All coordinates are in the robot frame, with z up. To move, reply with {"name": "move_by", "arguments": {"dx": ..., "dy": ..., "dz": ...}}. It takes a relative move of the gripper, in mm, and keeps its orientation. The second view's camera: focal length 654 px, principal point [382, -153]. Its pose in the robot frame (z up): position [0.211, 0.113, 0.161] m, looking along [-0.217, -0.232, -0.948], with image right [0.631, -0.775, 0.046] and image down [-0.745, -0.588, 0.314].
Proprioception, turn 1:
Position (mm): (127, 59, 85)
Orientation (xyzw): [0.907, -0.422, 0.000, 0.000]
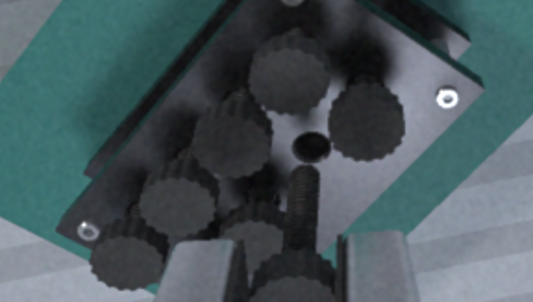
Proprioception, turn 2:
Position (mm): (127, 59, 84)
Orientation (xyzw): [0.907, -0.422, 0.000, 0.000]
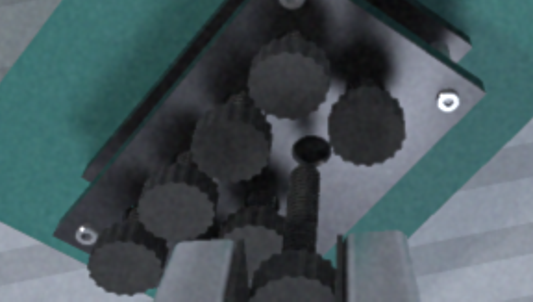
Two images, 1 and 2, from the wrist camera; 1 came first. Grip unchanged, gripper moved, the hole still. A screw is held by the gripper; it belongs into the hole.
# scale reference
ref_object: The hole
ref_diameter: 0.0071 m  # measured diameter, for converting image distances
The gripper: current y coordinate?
59 mm
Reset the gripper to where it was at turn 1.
{"name": "move_by", "arguments": {"dx": 0, "dy": 0, "dz": 1}}
